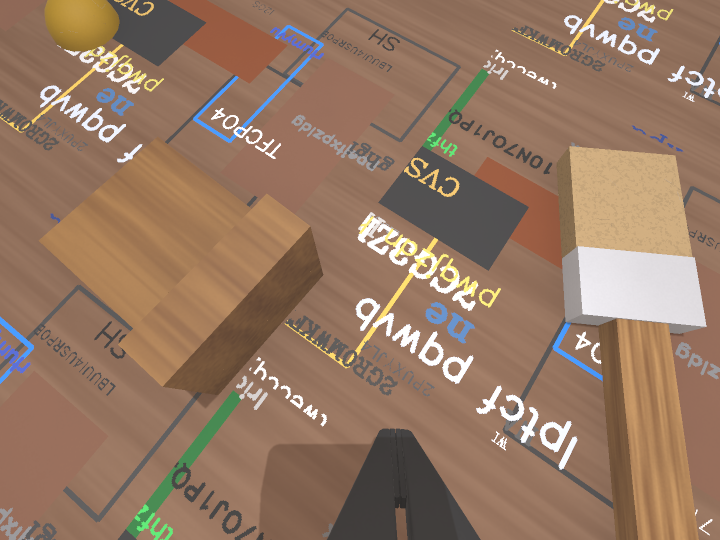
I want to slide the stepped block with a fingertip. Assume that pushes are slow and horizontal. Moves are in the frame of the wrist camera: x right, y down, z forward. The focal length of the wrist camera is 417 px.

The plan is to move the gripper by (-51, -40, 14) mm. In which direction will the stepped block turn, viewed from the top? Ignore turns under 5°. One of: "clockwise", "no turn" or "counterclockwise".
no turn
